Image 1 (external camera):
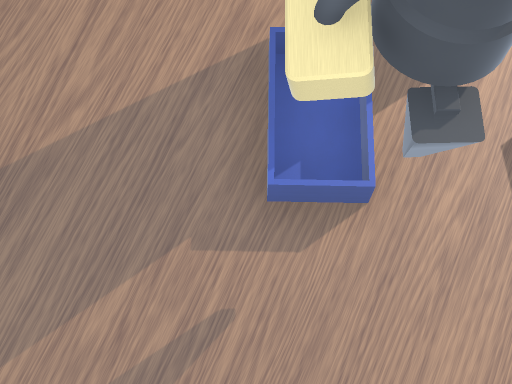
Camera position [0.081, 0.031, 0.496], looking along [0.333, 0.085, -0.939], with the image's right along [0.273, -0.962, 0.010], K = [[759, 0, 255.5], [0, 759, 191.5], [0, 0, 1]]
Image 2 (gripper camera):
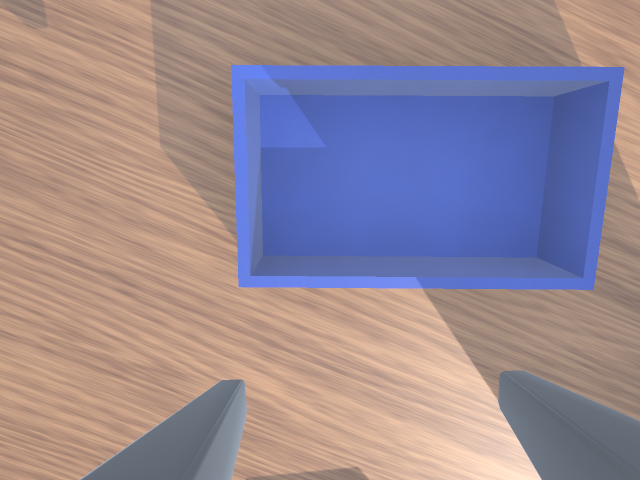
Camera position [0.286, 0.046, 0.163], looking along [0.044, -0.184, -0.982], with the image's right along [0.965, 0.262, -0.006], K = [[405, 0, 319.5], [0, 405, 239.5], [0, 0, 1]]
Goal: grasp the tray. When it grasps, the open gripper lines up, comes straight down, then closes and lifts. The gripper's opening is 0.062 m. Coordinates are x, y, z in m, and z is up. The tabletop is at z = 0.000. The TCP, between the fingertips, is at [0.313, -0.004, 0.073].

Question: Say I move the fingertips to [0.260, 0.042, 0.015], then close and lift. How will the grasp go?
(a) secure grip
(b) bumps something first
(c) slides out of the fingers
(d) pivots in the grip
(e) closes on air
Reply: a

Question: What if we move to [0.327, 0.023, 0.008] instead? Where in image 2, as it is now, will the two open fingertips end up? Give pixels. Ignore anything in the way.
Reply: [328, 252] and [486, 246]

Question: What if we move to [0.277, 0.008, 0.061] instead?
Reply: [134, 297] and [368, 289]
